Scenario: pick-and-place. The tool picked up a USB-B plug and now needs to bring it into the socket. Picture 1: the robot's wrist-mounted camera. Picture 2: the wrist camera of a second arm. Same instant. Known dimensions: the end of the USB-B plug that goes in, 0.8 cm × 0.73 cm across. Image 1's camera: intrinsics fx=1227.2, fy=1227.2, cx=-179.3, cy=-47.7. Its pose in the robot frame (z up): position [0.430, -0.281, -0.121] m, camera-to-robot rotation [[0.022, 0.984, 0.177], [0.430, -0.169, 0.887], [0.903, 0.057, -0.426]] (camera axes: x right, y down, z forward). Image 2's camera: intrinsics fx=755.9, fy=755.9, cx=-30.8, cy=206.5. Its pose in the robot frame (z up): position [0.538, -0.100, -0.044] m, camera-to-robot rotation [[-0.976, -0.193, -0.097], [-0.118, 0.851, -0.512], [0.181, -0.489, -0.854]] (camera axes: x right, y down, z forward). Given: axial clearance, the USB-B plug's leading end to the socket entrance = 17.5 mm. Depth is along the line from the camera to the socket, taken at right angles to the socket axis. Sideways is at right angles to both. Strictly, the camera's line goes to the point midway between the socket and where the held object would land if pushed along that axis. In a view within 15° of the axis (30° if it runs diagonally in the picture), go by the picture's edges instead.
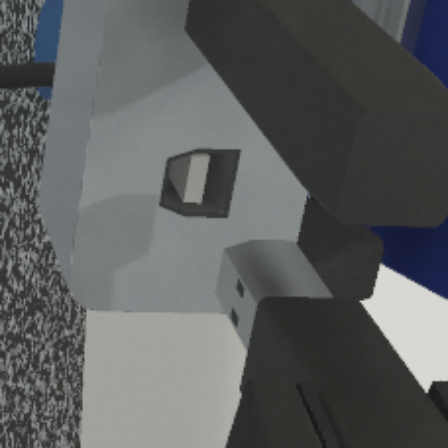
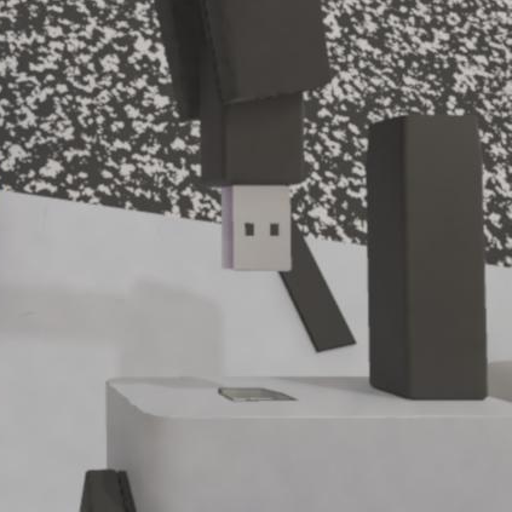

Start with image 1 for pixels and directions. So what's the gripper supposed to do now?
It's lined up and straight, so push it straight in.
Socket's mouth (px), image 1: [198, 183]
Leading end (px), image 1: [252, 270]
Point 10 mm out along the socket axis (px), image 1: [227, 230]
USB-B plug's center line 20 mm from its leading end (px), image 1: [332, 401]
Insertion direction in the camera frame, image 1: [-0.04, -0.35, 0.93]
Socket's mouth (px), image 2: [252, 394]
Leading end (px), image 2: [251, 270]
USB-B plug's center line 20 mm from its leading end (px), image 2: [250, 130]
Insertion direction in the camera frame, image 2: [-0.01, 1.00, -0.04]
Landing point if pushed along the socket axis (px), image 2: [252, 394]
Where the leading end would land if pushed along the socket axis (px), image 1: [198, 182]
